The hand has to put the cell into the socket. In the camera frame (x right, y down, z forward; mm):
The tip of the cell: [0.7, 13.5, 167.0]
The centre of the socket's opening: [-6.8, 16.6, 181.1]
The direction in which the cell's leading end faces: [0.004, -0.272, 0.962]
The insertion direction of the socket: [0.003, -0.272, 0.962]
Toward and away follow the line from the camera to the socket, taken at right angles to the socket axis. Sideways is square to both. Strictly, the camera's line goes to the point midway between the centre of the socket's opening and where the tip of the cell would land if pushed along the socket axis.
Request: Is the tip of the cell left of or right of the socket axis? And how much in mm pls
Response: Right, 7.2 mm

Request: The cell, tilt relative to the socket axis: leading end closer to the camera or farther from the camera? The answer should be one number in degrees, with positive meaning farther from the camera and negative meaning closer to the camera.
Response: 0

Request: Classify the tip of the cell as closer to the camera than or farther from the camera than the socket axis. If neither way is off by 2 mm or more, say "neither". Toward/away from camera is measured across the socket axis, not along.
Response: Closer
